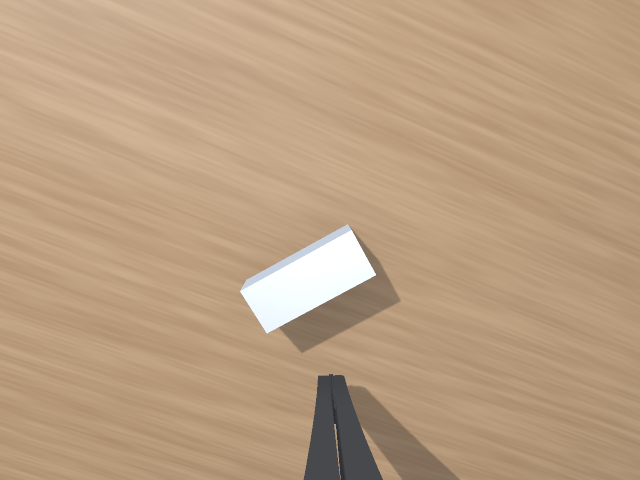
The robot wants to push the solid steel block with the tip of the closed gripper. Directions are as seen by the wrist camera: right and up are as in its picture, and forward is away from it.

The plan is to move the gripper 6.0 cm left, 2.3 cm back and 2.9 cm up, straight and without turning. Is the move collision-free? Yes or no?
Yes

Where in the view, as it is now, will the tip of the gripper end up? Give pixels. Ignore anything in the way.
(188, 333)

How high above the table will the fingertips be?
2.7 cm
